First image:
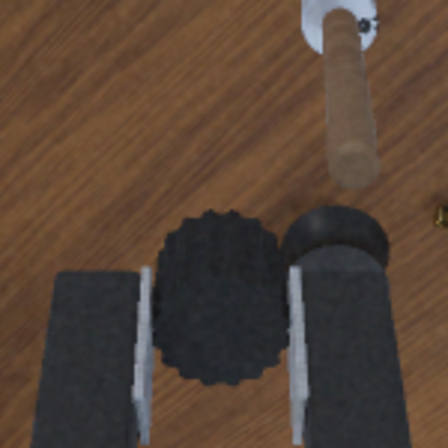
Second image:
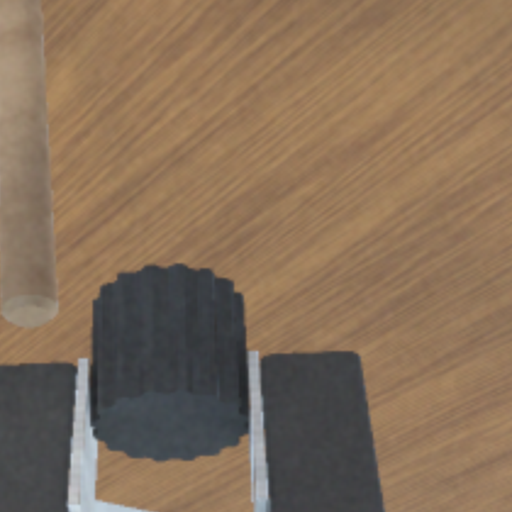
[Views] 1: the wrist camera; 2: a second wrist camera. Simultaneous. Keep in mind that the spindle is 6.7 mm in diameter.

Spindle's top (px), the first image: (354, 169)
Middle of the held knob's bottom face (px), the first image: (221, 264)
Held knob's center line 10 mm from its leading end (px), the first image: (221, 311)
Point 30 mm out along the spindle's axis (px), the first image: (366, 304)
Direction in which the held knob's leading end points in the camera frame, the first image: [0.00, -0.58, 0.81]
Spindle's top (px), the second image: (30, 317)
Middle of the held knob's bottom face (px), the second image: (168, 306)
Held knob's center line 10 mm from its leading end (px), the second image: (170, 389)
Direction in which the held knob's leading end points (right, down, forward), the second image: [-0.01, -0.88, 0.47]
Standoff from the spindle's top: 7.2 mm
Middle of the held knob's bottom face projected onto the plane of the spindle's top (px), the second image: (162, 250)
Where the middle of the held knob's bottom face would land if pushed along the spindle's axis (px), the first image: (225, 234)
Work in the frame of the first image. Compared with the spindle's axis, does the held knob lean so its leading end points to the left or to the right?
Left
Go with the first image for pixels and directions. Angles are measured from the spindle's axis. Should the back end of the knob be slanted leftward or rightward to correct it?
It should be slanted leftward.
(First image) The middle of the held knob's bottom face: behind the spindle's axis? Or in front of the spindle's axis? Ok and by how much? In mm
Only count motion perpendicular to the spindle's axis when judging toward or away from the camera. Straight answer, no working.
10.5 mm behind
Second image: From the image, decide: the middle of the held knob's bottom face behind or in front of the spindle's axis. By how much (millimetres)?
11.8 mm in front
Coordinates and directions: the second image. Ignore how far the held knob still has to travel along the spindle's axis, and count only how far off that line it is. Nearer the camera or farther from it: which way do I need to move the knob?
Farther from it.
